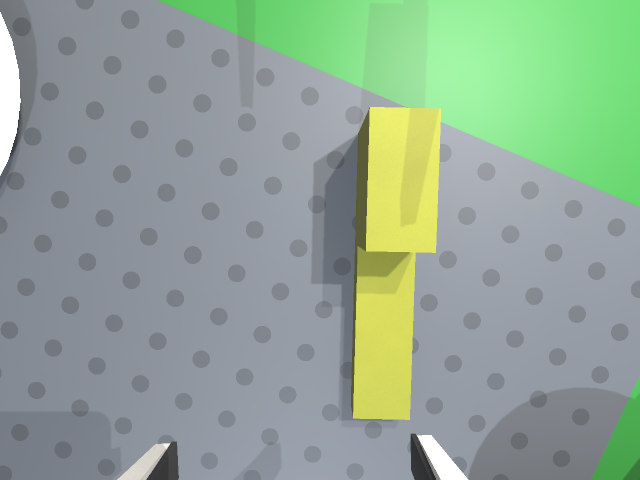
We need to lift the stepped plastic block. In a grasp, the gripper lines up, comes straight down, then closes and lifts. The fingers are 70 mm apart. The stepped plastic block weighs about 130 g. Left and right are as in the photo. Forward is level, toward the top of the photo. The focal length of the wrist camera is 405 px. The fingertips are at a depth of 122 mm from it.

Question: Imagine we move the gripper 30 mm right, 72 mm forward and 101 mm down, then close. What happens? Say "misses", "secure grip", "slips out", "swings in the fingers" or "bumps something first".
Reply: secure grip

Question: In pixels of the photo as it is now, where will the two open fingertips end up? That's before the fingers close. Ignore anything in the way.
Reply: (296, 221) and (425, 217)

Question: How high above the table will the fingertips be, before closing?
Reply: 10 mm

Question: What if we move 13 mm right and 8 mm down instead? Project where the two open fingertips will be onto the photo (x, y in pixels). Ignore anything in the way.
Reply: (227, 444) and (444, 437)

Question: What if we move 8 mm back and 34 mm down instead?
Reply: (209, 427) and (390, 421)
